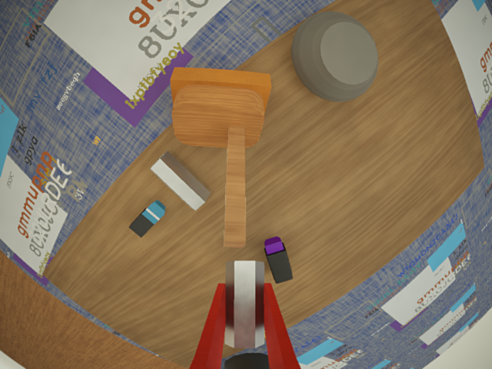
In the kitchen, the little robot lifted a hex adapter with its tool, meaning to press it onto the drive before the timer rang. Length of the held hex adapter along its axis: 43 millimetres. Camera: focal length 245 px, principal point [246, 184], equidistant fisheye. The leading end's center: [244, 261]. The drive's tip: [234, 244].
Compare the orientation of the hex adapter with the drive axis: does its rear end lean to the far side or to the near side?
far side

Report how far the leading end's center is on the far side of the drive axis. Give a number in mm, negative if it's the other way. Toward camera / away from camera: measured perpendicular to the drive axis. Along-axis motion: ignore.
13.5

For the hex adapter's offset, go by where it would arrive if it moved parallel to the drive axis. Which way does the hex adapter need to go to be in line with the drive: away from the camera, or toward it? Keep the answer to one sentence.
It needs to go toward the camera.
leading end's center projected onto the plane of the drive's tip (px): [244, 251]

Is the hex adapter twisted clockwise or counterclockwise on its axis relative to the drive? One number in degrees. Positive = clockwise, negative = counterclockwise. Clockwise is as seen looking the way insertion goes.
-7

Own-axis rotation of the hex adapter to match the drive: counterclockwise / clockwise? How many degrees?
7 degrees clockwise
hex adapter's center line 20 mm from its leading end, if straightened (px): [245, 300]
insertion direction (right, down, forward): [-0.01, -0.88, 0.48]
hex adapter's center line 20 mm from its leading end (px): [244, 300]
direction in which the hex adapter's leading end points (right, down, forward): [0.00, -0.92, 0.39]

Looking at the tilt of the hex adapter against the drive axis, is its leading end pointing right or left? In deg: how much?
0 degrees
